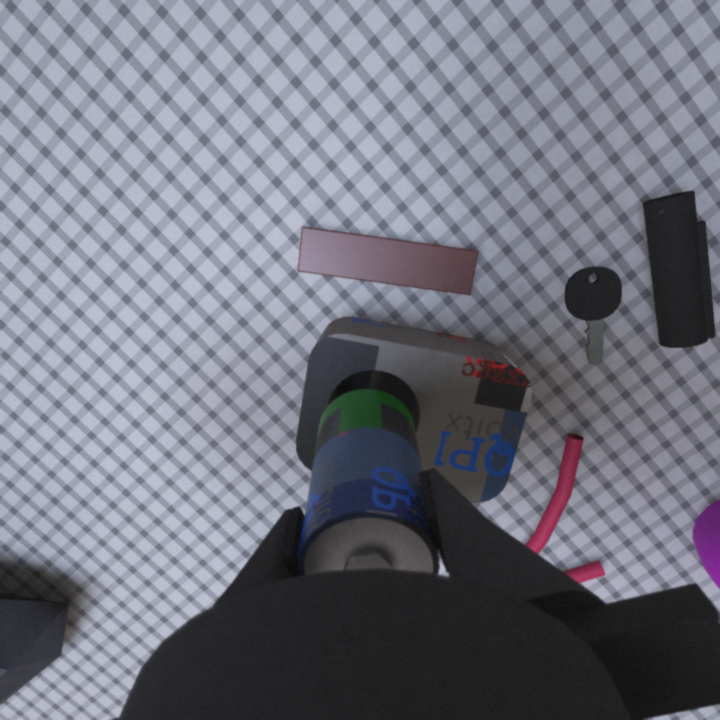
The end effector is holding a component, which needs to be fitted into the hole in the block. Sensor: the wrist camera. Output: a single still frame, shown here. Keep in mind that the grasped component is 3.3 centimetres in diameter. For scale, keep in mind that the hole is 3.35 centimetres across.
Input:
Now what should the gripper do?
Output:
Swing the component's back end 3° to the left and 8° nearer to the camera, pivoting on its tip. Move the component 2 mm to the right and 4 mm nearer to the camera. Then push it straight in.

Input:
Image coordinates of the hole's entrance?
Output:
(373, 414)

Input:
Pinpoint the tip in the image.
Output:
(366, 431)

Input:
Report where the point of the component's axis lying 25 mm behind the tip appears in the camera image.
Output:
(367, 474)

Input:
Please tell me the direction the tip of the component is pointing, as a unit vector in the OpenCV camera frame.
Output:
[0.01, -0.39, 0.92]

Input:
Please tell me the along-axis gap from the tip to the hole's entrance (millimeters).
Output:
7 mm

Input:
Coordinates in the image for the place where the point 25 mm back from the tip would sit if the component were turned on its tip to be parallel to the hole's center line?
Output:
(363, 464)

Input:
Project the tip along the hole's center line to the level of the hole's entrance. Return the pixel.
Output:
(367, 424)

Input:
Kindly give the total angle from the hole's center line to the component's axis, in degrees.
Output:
8°
